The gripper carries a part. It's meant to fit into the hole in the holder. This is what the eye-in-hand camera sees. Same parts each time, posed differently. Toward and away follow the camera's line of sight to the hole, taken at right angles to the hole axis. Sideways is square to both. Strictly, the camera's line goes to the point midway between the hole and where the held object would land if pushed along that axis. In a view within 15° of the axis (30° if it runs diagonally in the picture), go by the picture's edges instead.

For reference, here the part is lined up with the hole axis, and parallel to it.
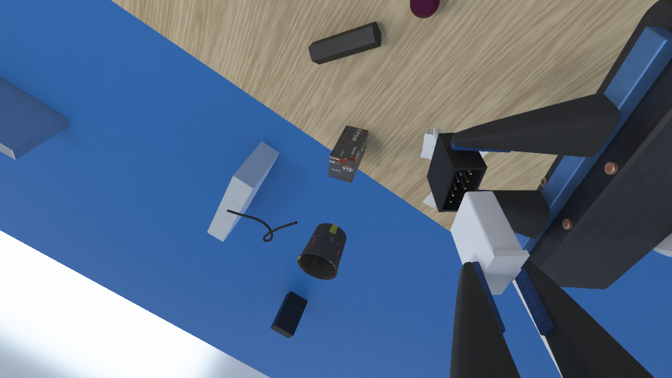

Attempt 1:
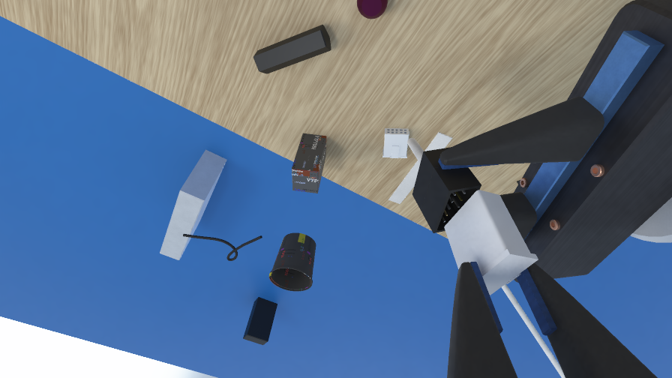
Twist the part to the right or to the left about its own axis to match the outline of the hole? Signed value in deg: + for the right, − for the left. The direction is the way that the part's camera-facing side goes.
-19

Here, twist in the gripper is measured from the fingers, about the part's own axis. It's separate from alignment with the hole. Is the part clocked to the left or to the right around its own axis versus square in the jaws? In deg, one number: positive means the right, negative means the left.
19

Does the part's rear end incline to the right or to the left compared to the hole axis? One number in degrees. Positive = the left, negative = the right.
9

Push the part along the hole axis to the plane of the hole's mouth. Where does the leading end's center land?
(467,207)

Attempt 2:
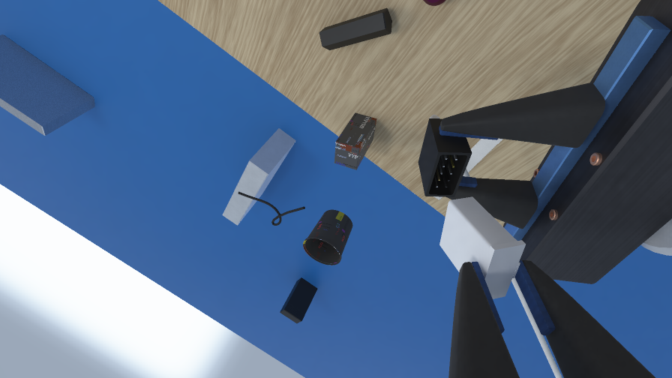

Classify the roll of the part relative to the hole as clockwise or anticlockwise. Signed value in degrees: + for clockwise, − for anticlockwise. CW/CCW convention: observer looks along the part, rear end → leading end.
0

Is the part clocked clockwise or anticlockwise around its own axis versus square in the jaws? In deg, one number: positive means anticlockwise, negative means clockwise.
1

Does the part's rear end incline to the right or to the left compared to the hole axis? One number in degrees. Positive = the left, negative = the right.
-19

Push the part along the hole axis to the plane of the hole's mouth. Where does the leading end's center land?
(446,187)

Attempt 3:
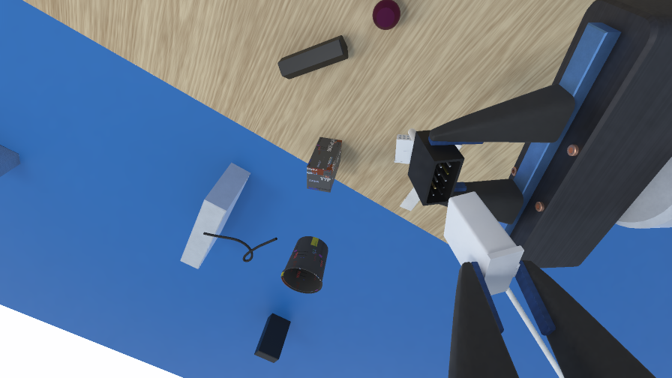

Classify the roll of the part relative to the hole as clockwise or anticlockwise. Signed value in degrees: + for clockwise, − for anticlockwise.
-8

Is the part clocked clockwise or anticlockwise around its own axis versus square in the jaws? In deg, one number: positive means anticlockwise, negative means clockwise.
8

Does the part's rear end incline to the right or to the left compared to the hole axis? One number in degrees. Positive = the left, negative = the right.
-3

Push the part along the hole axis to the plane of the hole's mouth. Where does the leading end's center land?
(438,181)

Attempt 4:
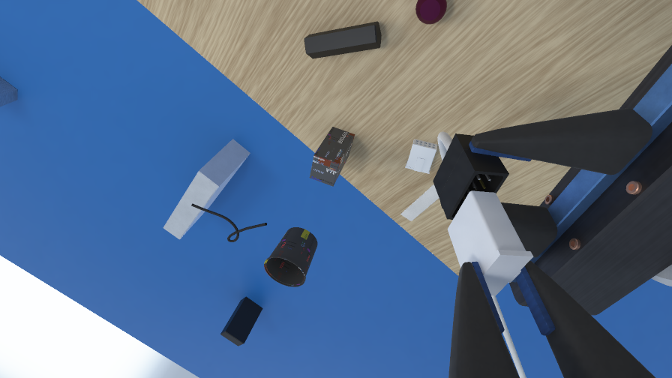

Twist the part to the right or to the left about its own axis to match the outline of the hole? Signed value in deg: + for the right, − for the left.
1

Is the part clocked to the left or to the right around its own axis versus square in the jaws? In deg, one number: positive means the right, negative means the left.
8

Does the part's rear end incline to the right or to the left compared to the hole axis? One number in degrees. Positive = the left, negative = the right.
1

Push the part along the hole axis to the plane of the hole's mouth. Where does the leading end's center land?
(469,209)

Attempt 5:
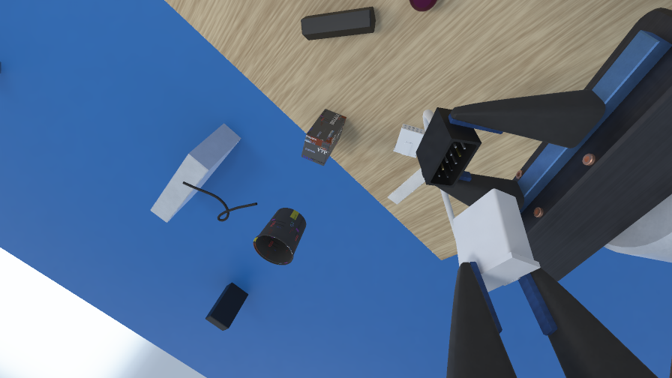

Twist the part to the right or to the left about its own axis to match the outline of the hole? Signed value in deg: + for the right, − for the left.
-12

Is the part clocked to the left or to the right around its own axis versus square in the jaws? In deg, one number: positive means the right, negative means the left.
22

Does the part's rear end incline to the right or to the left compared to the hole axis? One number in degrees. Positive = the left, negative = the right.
10

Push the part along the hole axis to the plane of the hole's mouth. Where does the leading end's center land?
(464,170)

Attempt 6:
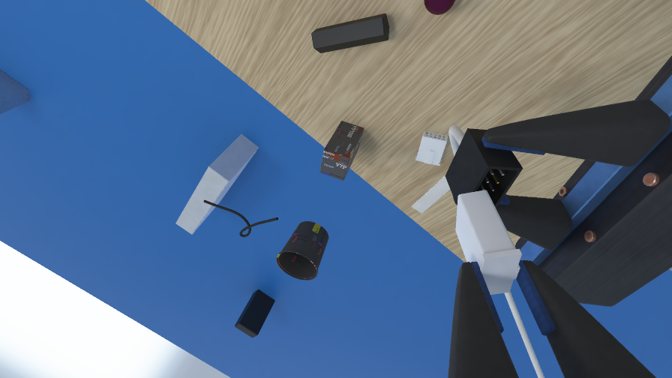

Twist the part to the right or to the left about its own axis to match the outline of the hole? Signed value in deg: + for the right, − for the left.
19

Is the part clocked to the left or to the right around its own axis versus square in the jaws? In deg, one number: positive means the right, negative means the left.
-13

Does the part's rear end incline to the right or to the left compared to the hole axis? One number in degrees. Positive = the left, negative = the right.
0

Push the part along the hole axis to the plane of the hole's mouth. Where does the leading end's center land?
(468,206)

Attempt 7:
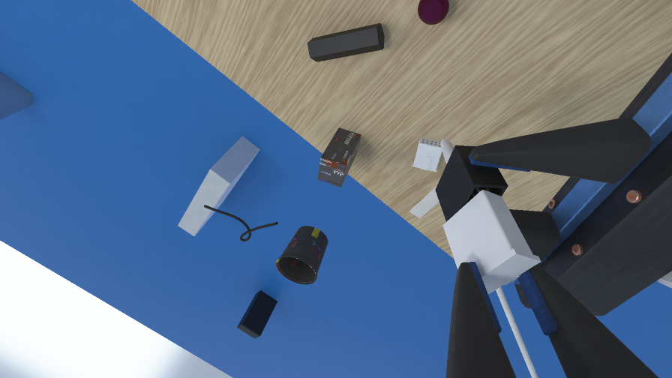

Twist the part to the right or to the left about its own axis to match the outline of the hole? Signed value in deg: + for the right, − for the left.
-20

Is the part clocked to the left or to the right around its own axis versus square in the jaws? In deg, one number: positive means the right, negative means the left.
26

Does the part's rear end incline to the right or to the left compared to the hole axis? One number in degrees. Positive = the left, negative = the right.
0

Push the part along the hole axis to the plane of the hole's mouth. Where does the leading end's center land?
(471,211)
